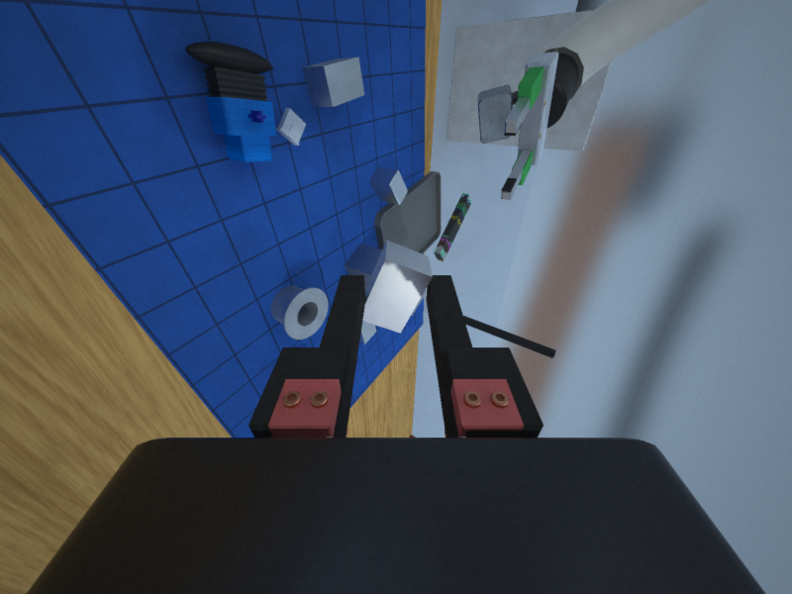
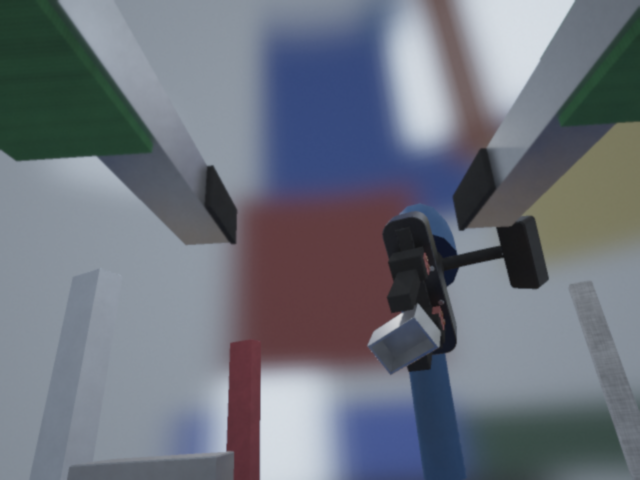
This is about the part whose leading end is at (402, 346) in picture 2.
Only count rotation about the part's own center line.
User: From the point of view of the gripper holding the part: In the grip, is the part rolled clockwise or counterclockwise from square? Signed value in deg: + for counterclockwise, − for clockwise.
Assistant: -23
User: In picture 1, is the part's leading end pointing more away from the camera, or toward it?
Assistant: Away
